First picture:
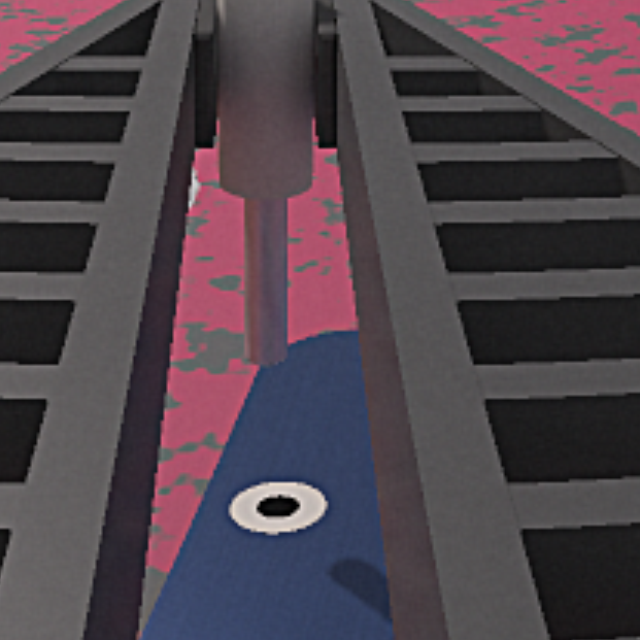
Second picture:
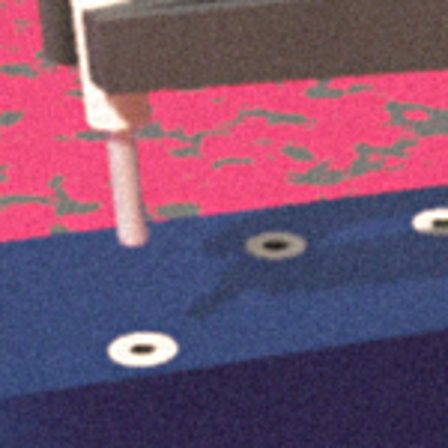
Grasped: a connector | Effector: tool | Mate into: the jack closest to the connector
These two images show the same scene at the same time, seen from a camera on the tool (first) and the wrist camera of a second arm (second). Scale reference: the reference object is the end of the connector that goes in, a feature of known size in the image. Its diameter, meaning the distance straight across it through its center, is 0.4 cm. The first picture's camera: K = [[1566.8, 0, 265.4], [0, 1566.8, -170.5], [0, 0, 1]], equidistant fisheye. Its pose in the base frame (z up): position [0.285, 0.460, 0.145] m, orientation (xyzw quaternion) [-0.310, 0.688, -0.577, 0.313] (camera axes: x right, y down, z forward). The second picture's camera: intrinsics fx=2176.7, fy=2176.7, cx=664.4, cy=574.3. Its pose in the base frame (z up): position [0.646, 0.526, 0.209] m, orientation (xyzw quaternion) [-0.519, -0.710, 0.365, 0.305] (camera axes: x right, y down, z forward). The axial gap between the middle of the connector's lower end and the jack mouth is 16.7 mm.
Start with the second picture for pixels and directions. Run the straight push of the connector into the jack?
No. Swing the connector's top 4° to the near side, pivoting on its tip. Then push it straight in.
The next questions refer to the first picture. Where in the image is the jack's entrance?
(278, 507)
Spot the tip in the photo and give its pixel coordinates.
(265, 360)
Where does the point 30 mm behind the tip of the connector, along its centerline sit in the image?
(265, 55)
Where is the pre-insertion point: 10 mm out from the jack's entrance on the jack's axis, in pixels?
(270, 420)
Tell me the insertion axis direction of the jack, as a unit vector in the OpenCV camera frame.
[0.07, 0.99, 0.14]
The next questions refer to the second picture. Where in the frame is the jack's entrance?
(142, 349)
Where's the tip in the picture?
(134, 243)
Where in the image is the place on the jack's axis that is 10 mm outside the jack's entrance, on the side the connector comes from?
(137, 286)
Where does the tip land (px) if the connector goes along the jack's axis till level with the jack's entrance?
(143, 349)
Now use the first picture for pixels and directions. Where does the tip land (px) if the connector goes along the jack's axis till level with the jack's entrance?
(278, 507)
